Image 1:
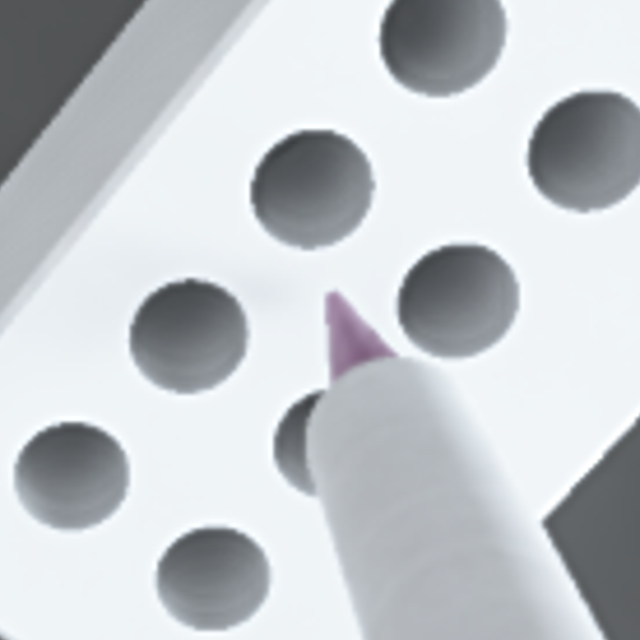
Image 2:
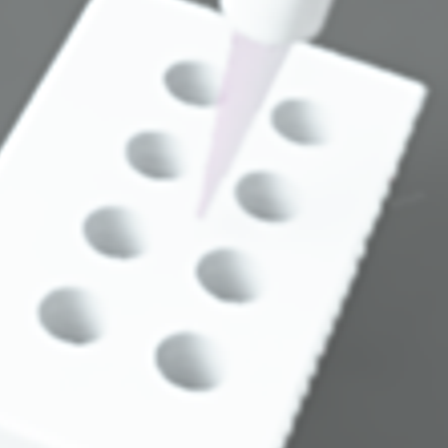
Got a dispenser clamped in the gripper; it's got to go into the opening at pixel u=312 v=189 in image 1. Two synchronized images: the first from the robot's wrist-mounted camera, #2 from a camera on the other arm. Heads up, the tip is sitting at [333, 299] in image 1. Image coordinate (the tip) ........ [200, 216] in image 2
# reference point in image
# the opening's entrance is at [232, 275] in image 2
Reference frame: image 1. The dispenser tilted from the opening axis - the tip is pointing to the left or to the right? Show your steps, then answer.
Tip at [333, 299]
50 mm back along its center line: [469, 623]
If it were straight, that would be at [526, 624]
The difference has a component of 55.9 px to the left
At about 24.32 px/mm, that's 55.9 / 24.32 = 2.3 mm
Its rear end leans asin(2.3 / 50) = 3° that way, so its tip points to the right
Final answer: right
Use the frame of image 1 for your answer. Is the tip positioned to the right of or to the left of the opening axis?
right
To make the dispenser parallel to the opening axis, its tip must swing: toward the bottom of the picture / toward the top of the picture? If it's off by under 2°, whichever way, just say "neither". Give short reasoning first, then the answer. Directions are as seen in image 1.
Tip at [333, 299]
50 mm back along its center line: [469, 623]
If it were straight, that would be at [526, 624]
The difference has a component of 0.6 px toward the bottom of the picture
At about 22.11 px/mm, that's 0.6 / 22.11 = 0.0 mm
Its rear end leans asin(0.0 / 50) = 0° that way
Final answer: neither
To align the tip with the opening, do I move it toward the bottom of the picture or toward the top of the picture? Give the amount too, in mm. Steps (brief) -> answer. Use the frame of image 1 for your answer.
Tip at [333, 299], opening at [312, 189]
Gap along the axis ≈ 1.5 mm
Pushed straight in, it lands at [330, 292]
Its miss has a component of 103.0 px toward the bottom of the picture
Scale that way ≈ 15.78 px/mm
Offset = 103.0 / 15.78 = 6.5 mm
Final answer: 6.5 mm up
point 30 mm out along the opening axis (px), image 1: [404, 327]
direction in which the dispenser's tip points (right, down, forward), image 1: [0.10, -0.36, 0.93]
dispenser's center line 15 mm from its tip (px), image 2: [238, 105]
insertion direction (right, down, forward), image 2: [-0.08, 0.61, 0.79]
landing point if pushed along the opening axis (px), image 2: [197, 227]
